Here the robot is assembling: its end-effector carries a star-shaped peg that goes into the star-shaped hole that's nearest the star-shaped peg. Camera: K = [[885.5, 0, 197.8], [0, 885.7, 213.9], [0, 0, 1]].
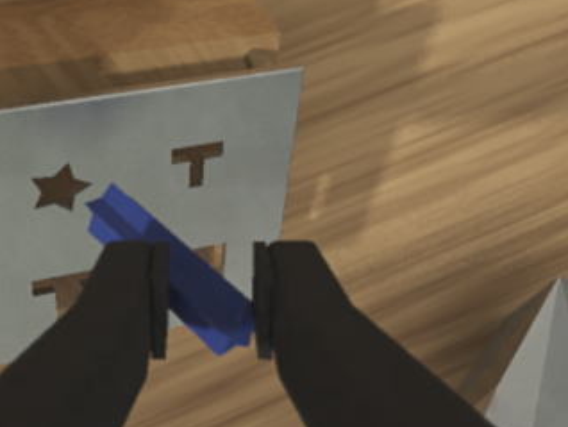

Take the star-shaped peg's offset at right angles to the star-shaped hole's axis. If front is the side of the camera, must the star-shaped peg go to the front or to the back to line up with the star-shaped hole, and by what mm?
To the back, 5 mm.
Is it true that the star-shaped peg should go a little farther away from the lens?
Yes
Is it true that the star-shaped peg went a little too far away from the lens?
No
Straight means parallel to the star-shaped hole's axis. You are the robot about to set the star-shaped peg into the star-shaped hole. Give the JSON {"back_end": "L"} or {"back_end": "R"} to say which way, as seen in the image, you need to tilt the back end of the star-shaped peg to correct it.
{"back_end": "L"}
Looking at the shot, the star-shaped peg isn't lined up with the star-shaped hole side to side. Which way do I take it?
Left
